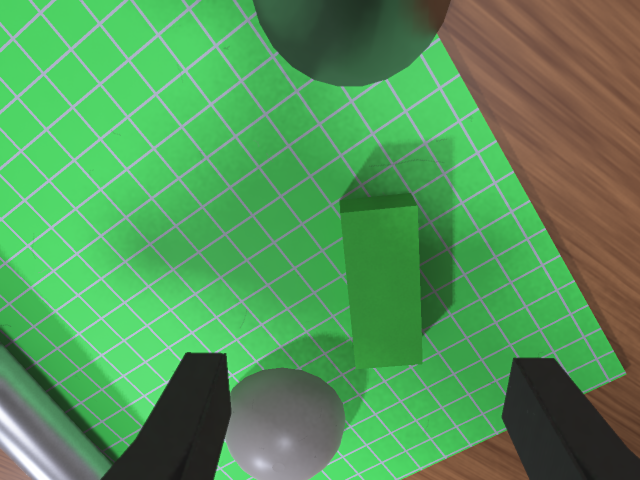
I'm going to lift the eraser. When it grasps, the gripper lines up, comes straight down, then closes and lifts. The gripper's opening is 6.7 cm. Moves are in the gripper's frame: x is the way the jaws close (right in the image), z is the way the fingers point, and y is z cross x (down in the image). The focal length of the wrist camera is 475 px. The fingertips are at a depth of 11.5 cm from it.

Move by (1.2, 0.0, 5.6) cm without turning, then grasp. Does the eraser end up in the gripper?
Yes.

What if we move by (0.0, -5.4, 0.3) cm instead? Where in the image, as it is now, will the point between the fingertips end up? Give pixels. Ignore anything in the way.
(378, 161)

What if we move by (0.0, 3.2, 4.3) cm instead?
(354, 374)
